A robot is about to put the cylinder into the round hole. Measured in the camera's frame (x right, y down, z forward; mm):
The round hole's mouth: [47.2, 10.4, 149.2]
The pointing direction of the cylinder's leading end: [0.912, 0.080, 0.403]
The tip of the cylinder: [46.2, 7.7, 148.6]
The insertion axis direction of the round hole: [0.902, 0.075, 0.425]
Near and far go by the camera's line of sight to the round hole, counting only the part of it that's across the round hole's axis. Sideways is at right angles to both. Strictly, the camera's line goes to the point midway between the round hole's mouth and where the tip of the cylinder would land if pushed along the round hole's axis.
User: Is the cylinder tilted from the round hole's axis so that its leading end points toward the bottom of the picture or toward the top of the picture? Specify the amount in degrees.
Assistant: 0°

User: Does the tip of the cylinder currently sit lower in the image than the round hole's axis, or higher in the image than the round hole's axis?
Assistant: Higher

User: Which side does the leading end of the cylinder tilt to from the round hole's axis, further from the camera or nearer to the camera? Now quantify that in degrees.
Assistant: Nearer, 1°
